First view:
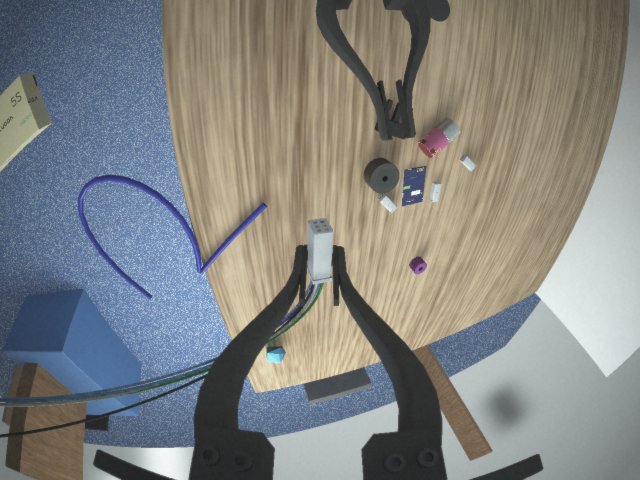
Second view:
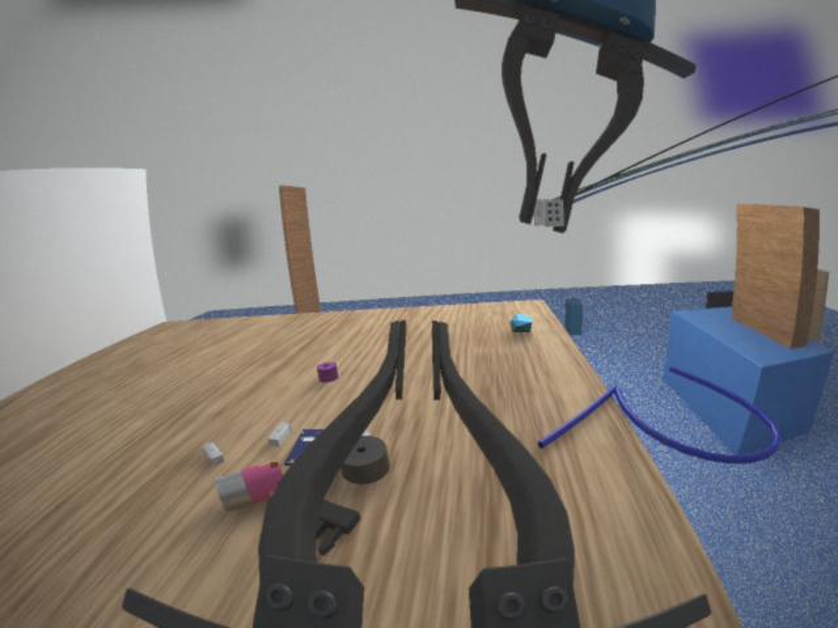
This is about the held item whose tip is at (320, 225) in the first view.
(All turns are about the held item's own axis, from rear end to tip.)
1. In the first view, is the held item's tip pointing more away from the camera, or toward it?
Toward
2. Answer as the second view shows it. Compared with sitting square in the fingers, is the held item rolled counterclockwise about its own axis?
Yes
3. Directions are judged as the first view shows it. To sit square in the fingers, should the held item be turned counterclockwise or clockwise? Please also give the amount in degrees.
Clockwise, 17.2°
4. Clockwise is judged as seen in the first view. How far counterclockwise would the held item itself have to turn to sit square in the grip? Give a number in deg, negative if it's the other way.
-17.2
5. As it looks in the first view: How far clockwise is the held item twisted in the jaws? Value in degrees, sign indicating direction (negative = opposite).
-17.2
